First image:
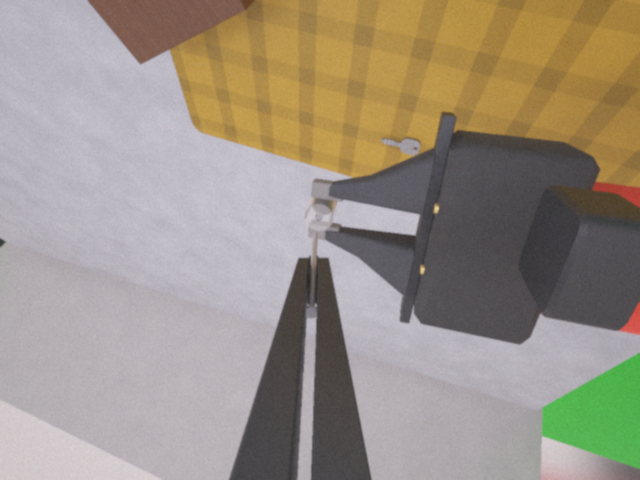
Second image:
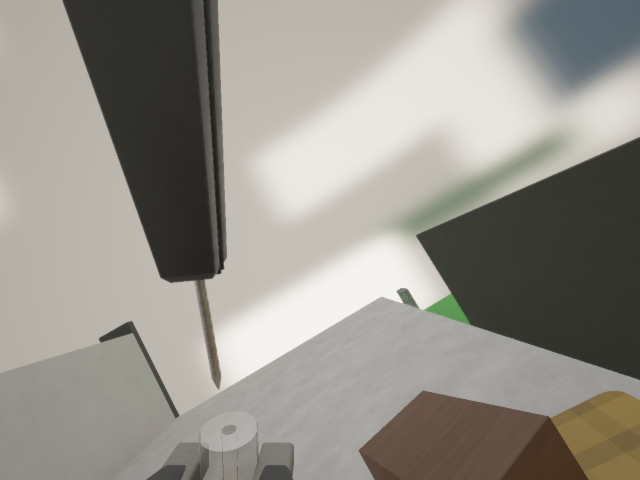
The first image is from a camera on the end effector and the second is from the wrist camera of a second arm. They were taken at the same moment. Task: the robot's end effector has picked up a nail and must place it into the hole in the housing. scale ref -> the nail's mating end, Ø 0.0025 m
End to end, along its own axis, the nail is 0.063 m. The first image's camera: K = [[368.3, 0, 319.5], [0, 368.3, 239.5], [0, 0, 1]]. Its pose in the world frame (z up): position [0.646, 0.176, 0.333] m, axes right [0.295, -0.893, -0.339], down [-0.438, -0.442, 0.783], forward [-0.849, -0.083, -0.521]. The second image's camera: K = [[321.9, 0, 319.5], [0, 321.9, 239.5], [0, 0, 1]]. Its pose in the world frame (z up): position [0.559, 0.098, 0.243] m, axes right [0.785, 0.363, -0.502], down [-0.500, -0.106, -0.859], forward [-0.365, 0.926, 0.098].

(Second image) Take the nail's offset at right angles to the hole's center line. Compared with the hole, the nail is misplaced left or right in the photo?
Left

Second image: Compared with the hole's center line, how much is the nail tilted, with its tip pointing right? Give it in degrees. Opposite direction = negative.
6

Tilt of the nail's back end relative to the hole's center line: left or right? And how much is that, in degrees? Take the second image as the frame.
Left, 6 deg

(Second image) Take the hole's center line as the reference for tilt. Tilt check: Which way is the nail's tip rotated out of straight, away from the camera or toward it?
The tip is rotated 5° away from the camera.
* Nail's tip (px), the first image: (315, 230)
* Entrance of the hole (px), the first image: (318, 217)
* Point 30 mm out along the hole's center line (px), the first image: (310, 241)
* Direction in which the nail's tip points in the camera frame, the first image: [0.01, -0.51, 0.86]
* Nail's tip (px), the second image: (218, 389)
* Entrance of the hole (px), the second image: (229, 429)
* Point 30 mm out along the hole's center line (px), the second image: (225, 323)
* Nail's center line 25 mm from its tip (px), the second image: (203, 303)
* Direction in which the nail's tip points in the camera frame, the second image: [0.08, 0.97, 0.23]
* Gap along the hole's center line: 11.7 mm
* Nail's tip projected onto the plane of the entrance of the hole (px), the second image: (220, 429)
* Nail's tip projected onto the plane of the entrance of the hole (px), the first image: (318, 221)

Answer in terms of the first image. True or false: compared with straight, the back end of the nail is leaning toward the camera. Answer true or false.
false
